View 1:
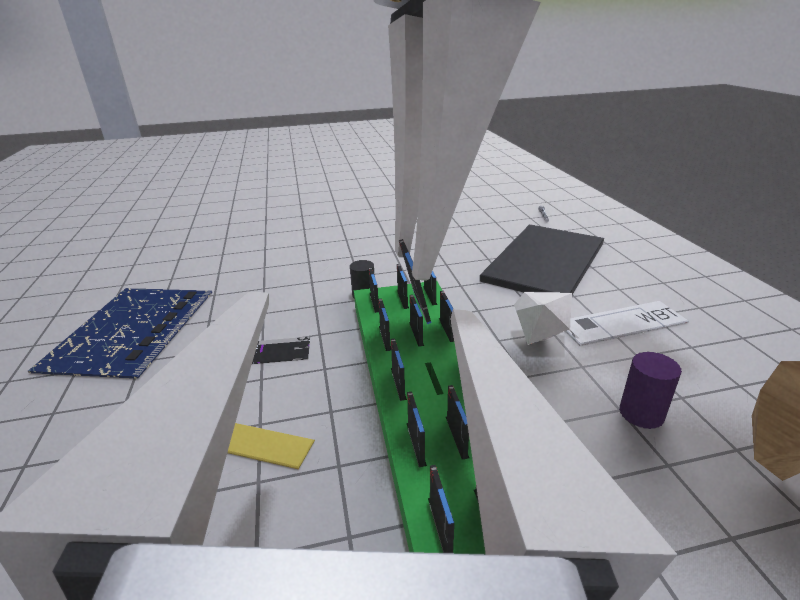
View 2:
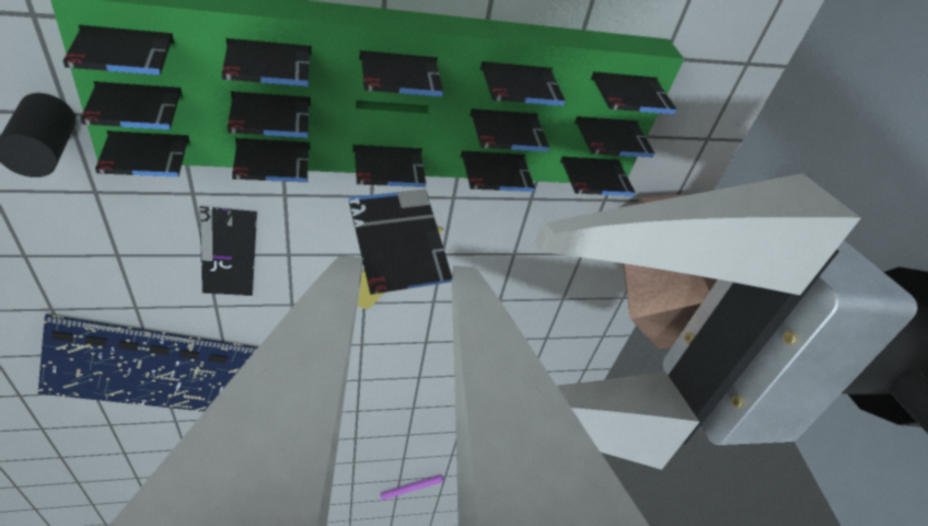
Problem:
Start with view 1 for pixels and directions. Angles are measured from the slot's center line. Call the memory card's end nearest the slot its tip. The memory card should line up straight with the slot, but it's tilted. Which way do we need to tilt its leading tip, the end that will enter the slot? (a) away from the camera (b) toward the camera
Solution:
b
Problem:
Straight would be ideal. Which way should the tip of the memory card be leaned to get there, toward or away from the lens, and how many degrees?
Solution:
Toward the lens, 13°
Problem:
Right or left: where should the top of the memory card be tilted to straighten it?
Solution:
right
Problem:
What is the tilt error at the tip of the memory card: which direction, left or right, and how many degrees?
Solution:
Right, 11°
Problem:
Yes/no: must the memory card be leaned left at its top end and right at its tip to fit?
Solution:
no
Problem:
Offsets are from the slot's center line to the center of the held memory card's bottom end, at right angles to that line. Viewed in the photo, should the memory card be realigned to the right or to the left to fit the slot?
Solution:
Right
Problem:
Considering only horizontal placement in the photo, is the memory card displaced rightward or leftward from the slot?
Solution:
It's displaced leftward.
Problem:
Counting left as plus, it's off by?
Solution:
5.7 mm
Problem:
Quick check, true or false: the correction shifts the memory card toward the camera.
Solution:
True
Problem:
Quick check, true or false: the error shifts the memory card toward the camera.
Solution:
False
